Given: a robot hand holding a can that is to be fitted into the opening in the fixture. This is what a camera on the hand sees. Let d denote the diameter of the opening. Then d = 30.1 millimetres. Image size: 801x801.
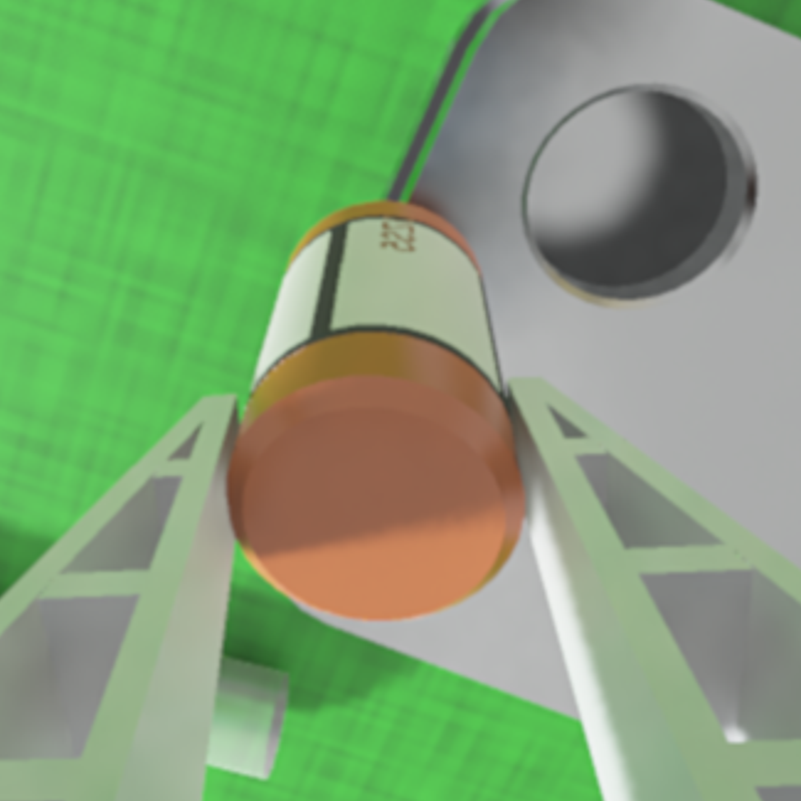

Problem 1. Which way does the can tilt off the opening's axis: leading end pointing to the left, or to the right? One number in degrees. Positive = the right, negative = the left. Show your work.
Leading end at (383, 289)
50 mm back along its center line: (372, 503)
If it were straight, that would be at (407, 451)
The difference has a component of 32.7 px to the left
At about 10.77 px/mm, that's 32.7 / 10.77 = 3.0 mm
Its tail end leans asin(3.0 / 50) = 3° that way, so its leading end points to the right
So: 3
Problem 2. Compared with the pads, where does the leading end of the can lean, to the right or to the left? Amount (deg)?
4° right
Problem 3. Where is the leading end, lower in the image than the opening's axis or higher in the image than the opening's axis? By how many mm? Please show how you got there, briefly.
Leading end at (383, 289), opening at (638, 200)
Gap along the axis ≈ 1.7 mm
Pushed straight in, it lands at (382, 285)
Its miss has a component of 88.8 px toward the bottom of the picture
Scale that way ≈ 6.79 px/mm
Offset = 88.8 / 6.79 = 13.1 mm
So: 13.1 mm lower
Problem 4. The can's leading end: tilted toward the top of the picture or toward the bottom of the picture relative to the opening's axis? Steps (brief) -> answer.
Leading end at (383, 289)
50 mm back along its center line: (372, 503)
If it were straight, that would be at (407, 451)
The difference has a component of 54.3 px toward the bottom of the picture
At about 9.57 px/mm, that's 54.3 / 9.57 = 5.7 mm
Its tail end leans asin(5.7 / 50) = 7° that way, so its leading end points toward the top of the picture
So: up
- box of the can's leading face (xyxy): [300, 210, 467, 362]
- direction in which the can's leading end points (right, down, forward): [0.12, -0.40, 0.91]
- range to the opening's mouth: 13.7 cm
